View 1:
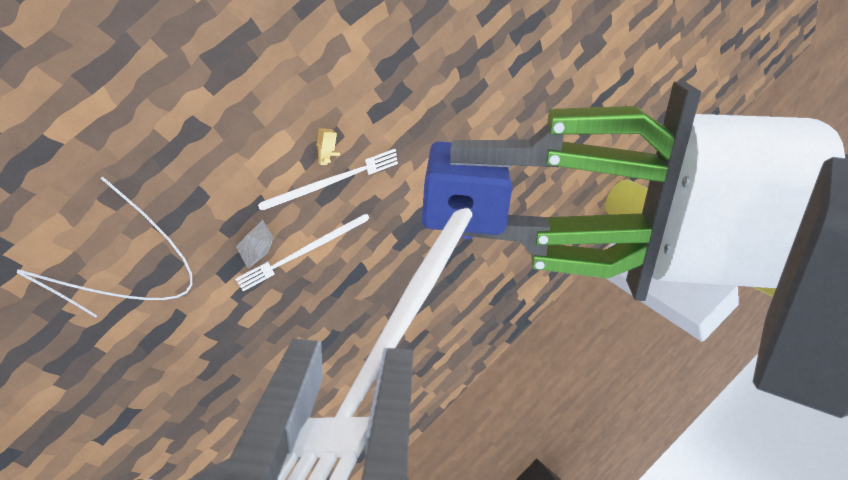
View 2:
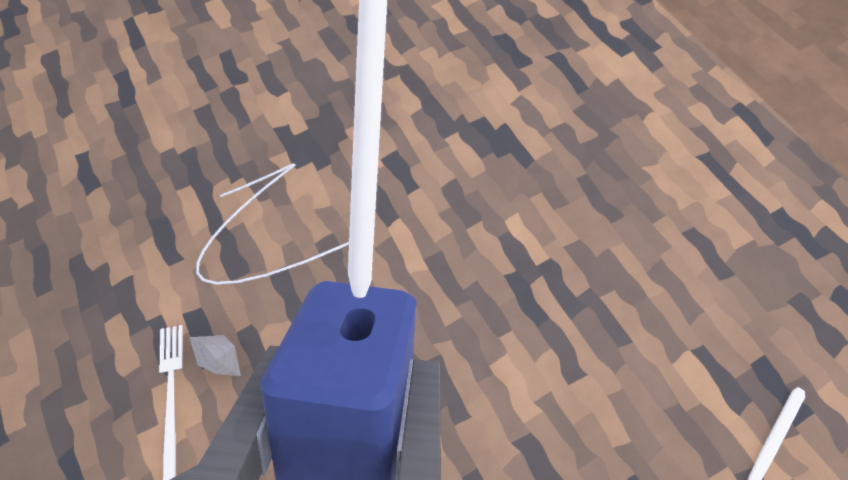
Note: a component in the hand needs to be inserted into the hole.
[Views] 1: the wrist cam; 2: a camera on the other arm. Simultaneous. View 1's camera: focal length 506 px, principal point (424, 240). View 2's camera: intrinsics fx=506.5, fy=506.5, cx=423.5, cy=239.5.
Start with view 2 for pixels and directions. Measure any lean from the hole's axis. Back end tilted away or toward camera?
away
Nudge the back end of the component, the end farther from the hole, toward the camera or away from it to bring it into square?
Toward the camera
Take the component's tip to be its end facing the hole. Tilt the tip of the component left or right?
Right
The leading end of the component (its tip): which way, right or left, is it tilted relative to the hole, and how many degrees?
Left, 3°
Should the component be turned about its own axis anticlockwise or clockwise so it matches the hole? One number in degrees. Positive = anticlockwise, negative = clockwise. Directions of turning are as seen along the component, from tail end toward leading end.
-24
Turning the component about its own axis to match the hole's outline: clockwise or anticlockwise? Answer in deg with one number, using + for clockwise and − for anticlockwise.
24
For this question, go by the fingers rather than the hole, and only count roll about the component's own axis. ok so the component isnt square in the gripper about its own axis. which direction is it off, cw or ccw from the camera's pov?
ccw
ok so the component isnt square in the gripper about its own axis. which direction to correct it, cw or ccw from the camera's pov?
cw
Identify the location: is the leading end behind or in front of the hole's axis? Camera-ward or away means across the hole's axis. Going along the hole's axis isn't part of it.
In front
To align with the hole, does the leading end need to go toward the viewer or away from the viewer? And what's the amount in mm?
Away, 2 mm
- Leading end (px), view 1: (464, 211)
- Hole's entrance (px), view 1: (460, 202)
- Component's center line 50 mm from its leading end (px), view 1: (431, 266)
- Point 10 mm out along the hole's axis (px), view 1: (460, 211)
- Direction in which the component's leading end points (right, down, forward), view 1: [0.30, -0.45, 0.84]
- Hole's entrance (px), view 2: (358, 324)
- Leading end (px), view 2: (358, 292)
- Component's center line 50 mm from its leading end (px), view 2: (369, 60)
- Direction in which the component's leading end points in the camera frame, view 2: [-0.08, 0.95, 0.30]
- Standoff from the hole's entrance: 11 mm
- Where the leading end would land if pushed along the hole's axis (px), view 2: (359, 328)
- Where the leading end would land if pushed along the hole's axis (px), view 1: (464, 201)
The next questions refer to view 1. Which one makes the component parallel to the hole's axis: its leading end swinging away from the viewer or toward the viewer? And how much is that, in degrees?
Toward, 1 degree
